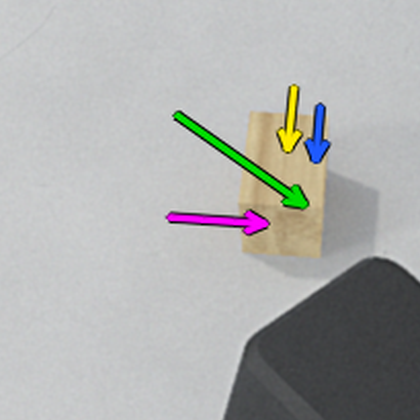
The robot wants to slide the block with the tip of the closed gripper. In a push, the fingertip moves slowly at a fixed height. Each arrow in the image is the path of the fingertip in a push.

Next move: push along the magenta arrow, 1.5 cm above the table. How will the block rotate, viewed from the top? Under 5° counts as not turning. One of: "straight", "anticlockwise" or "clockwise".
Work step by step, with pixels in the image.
The push goes from [170, 217] to [264, 223].
In the image, it goes mostly right.
The center of mass is at [285, 185].
The push's line passes below the center of mass.
Pushing right, below the center of mass, turns it counterclockwise.
Answer: anticlockwise
